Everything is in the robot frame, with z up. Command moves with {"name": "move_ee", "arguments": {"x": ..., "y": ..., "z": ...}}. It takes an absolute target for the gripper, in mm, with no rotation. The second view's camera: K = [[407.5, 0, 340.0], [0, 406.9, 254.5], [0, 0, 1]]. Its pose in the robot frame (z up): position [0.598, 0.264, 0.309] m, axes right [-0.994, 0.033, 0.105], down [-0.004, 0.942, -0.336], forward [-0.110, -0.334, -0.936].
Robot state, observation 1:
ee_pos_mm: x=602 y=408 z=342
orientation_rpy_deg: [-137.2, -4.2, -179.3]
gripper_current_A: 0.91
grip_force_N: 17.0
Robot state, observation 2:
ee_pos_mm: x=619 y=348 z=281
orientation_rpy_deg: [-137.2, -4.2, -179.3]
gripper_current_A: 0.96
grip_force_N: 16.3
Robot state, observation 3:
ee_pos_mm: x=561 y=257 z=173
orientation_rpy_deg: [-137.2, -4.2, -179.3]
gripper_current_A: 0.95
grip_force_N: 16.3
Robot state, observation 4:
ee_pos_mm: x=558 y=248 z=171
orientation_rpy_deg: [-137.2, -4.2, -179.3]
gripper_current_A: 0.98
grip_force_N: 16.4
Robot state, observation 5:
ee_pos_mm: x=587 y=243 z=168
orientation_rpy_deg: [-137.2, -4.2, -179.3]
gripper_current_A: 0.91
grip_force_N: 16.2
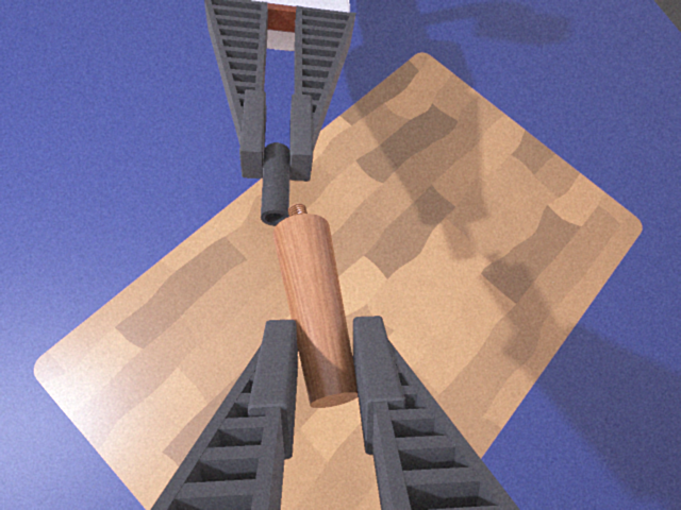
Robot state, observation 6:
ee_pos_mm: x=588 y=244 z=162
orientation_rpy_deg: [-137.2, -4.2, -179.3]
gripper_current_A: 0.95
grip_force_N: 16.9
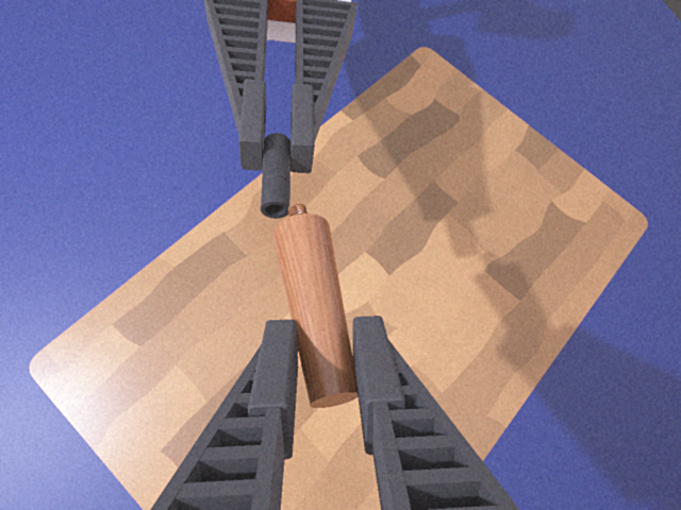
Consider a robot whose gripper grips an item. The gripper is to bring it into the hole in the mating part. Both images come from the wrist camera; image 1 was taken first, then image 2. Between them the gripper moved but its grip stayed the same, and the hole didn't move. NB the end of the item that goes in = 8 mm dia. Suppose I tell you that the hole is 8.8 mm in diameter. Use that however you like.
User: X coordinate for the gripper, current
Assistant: 588 mm
